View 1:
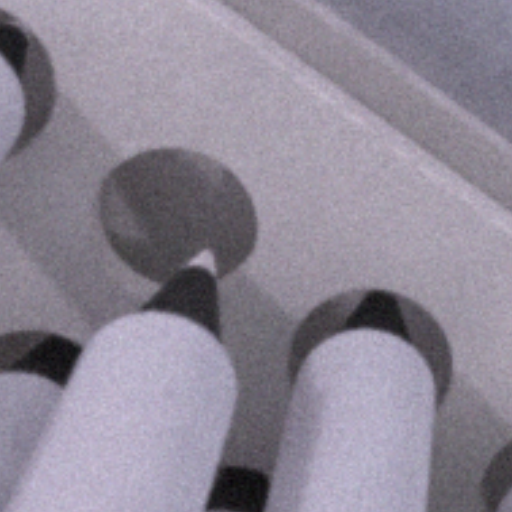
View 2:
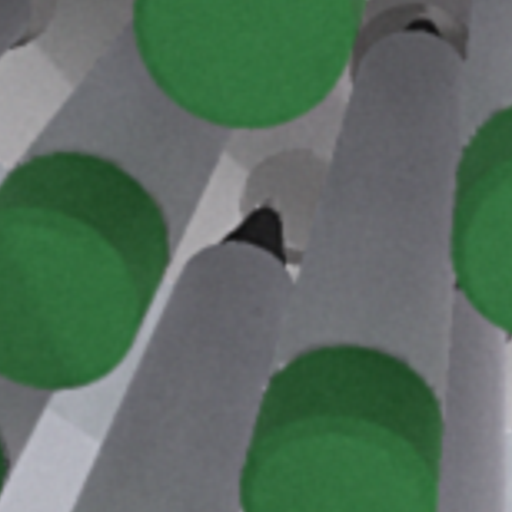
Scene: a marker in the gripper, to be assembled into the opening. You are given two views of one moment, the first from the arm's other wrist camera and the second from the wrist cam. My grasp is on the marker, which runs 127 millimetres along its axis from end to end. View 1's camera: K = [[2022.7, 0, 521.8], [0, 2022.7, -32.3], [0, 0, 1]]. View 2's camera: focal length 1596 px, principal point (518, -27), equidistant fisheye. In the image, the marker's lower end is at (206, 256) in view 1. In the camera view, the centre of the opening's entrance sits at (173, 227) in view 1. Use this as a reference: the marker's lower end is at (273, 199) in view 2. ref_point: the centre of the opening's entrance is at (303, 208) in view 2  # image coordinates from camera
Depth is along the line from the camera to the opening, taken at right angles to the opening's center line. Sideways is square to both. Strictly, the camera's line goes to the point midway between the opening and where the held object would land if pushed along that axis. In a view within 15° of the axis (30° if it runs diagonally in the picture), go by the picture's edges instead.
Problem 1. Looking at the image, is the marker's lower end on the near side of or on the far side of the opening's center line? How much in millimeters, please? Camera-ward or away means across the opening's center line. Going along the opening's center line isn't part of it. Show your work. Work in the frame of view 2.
View 2: leading end at (273, 199), opening at (303, 208)
View 1: leading end at (206, 256), opening at (173, 227)
Let g be the gap along the axis, d the offset away from view 2's camera, and s the offset to the right in view 2
s ≈ -4.3 mm
In view 2 it looks 0.0 mm out along the axis: 0.41 g + 0.91 d + 0.02 s = 0.0
In view 1 it looks 1.3 mm out along the axis: 0.38 g - 0.92 d + 0.09 s = 1.3
Solving: g = 2.2 mm, d = -0.9 mm
Answer: 0.9 mm to the near side

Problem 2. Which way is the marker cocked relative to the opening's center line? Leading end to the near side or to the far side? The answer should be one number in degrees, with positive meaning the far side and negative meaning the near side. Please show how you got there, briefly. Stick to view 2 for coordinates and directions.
If it were straight, the marker would be seen about 24° from end-on
It's seen about 24° from end-on
Its tail end leans 24 - 24 = 0°
Answer: 0

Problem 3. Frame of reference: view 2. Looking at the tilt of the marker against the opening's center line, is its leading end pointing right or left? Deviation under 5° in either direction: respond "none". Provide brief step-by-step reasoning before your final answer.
Leading end at (273, 199)
50 mm back along its center line: (208, 374)
If it were straight, that would be at (209, 379)
The difference has a component of 2.1 px left
At about 9.42 px/mm, that's 2.1 / 9.42 = 0.2 mm
Its tail end leans asin(0.2 / 50) = 0° that way
Answer: none
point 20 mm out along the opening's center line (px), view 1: (139, 301)
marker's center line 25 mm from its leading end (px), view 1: (166, 358)
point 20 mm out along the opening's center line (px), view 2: (284, 271)
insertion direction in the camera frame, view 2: [0.00, -0.25, 0.97]
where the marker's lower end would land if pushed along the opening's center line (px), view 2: (275, 193)
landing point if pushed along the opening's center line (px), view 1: (209, 248)
